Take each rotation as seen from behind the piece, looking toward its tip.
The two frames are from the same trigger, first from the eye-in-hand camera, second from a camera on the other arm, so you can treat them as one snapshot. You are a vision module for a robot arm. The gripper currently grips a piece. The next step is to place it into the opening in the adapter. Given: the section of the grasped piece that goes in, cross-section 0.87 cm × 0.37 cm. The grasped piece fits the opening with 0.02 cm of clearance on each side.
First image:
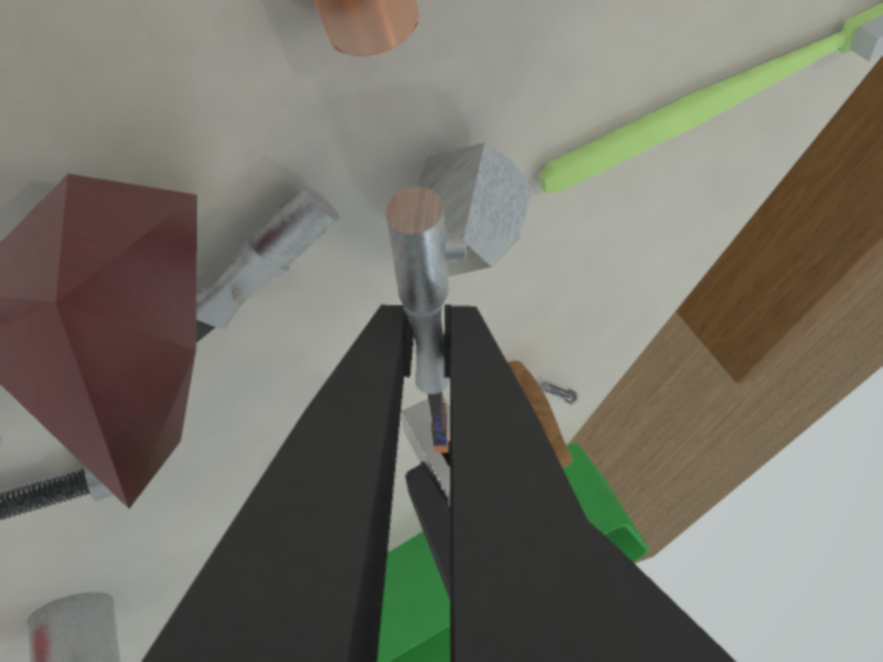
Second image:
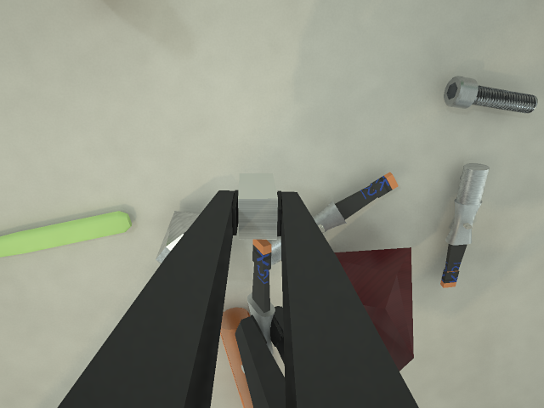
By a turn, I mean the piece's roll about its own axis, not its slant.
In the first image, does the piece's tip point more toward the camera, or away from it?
away
